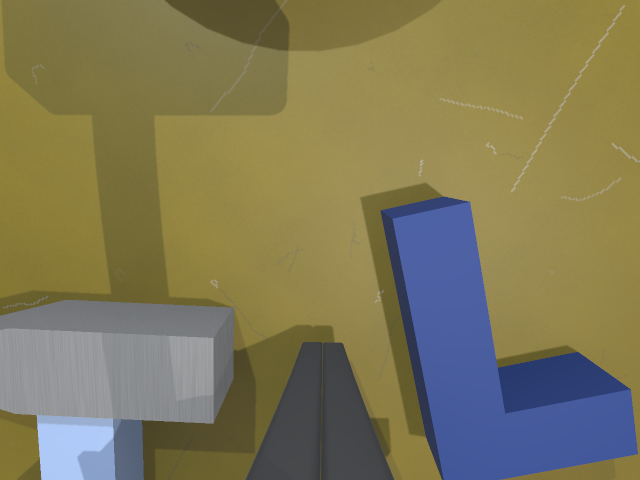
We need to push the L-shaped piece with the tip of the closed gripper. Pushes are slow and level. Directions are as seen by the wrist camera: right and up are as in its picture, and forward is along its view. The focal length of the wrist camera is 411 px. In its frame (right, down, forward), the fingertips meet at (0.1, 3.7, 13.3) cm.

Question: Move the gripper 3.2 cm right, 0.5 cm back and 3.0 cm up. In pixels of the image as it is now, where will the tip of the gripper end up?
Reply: (427, 261)

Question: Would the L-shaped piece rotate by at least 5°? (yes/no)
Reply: yes
